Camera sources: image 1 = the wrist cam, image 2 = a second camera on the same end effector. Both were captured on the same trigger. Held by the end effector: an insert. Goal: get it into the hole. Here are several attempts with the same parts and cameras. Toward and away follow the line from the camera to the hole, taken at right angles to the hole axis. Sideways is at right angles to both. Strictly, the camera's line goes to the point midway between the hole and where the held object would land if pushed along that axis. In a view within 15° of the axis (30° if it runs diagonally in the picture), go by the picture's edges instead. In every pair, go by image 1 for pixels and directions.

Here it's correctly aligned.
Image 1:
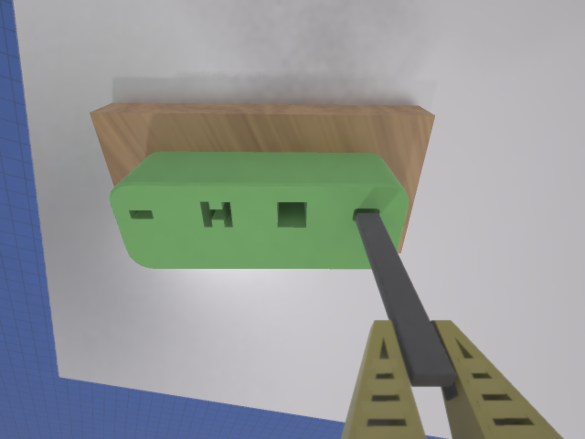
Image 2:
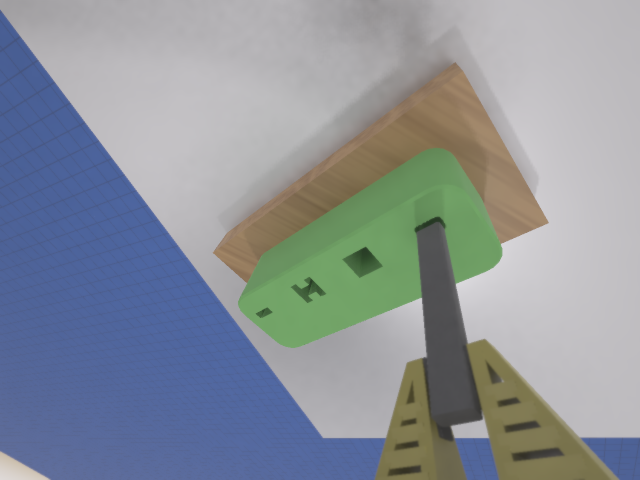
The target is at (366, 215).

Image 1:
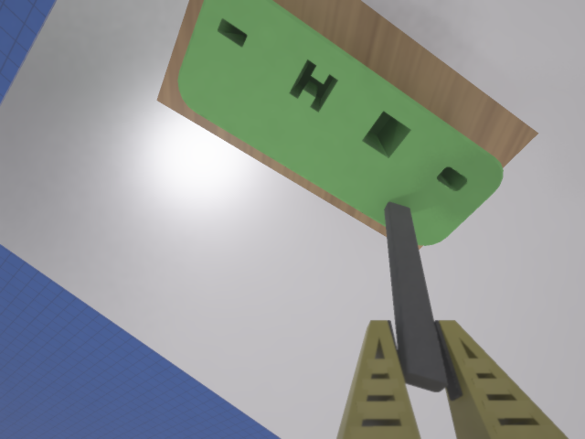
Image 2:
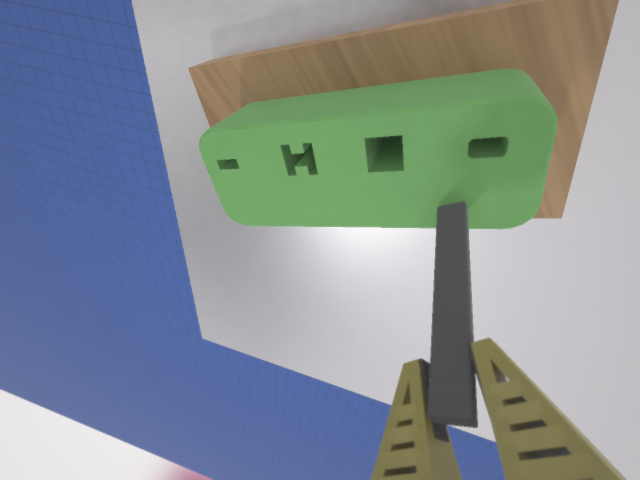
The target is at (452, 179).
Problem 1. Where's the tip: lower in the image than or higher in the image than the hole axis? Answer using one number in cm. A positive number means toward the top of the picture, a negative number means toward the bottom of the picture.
-1.38
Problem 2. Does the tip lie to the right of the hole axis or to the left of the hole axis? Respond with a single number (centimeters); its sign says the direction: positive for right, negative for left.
-1.95
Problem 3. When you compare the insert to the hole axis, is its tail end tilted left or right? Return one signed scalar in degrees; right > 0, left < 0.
-4

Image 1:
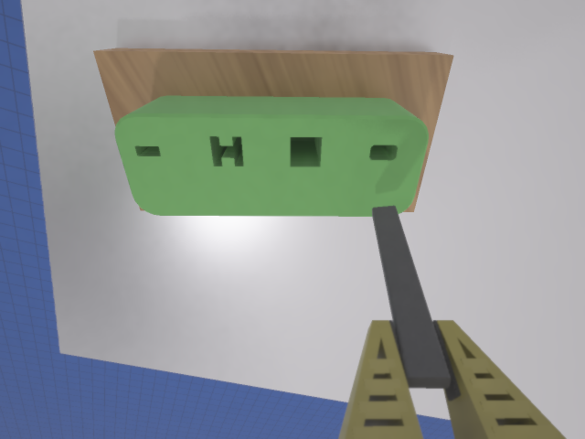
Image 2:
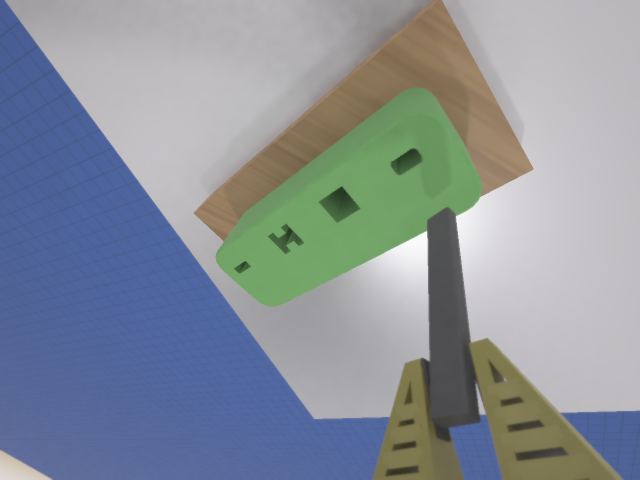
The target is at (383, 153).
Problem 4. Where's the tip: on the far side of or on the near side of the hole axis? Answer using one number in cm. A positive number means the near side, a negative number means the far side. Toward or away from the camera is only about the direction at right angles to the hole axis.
-1.81
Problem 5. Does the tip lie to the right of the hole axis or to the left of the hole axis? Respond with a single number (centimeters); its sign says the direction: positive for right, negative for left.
-1.21
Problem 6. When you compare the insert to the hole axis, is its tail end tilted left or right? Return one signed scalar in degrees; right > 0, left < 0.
-7

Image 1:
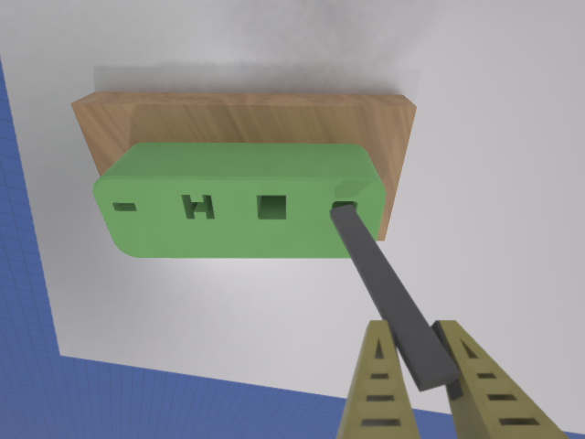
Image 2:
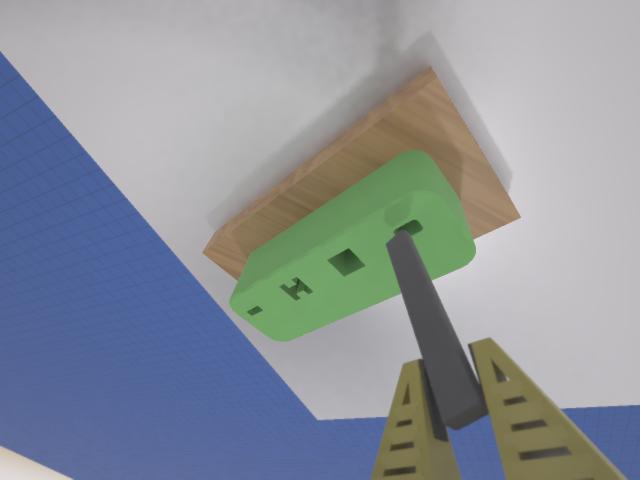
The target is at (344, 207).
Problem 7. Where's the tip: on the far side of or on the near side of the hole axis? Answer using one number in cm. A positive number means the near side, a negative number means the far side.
0.42
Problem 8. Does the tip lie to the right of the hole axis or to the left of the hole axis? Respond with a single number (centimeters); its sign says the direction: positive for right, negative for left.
-0.18
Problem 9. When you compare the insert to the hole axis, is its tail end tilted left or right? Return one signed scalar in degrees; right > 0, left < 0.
10
